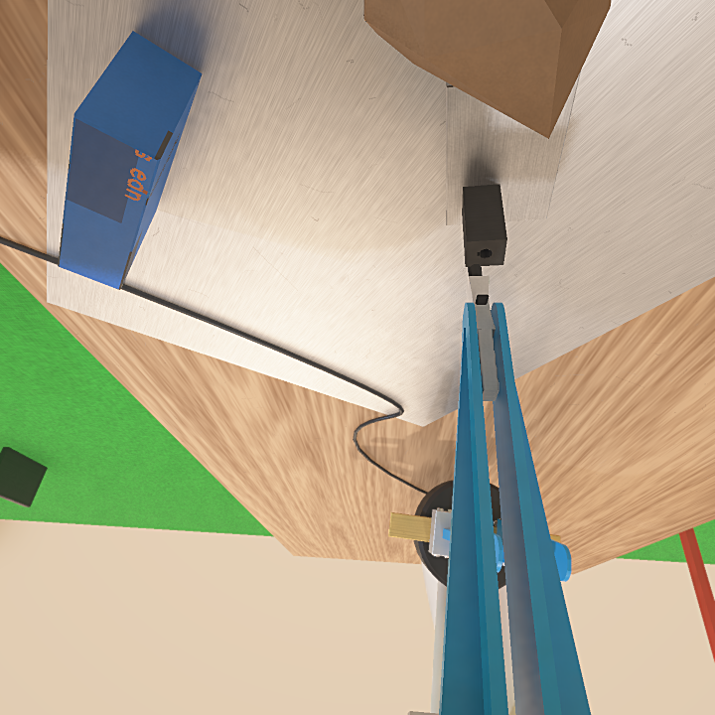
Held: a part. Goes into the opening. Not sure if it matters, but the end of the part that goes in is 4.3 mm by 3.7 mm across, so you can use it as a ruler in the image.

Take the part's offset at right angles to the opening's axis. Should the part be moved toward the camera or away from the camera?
away from the camera
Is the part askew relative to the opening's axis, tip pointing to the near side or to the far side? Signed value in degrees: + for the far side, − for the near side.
-3
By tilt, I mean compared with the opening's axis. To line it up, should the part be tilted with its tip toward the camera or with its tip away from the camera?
Tilt it 3° with its tip away from the camera.
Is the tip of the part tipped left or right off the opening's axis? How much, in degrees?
1° left
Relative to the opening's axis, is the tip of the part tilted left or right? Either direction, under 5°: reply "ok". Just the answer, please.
ok
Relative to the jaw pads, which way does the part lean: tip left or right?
left
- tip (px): (475, 267)
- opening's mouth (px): (485, 253)
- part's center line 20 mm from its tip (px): (481, 318)
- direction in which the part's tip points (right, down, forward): [0.03, -0.87, 0.49]
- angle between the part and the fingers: 2°
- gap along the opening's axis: 10.5 mm
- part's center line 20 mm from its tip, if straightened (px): (479, 316)
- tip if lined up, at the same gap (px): (487, 276)
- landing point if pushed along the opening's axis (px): (473, 244)
